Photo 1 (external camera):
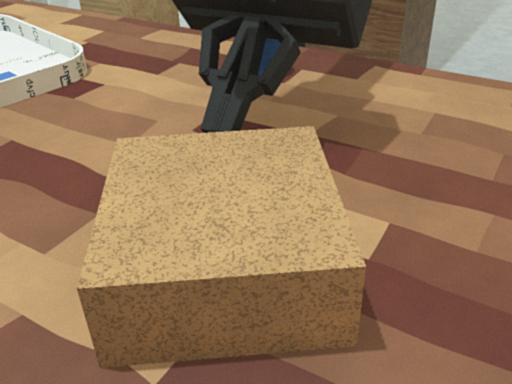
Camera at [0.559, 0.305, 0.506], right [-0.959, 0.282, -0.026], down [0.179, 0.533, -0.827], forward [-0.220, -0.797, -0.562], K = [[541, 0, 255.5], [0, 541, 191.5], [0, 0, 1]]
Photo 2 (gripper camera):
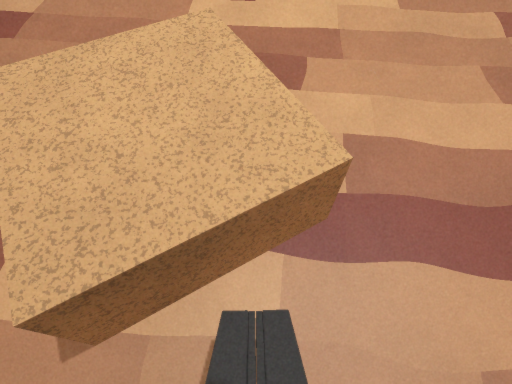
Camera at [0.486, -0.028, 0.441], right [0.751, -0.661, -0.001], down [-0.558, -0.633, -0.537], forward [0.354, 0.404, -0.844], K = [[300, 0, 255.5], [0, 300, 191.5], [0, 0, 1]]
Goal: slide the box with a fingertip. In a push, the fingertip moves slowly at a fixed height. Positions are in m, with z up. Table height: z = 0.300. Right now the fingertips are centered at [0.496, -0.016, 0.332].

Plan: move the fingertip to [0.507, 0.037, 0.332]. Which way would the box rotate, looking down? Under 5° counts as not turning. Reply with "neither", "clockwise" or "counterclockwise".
neither

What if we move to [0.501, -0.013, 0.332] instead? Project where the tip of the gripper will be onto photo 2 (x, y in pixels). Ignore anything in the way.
[261, 310]
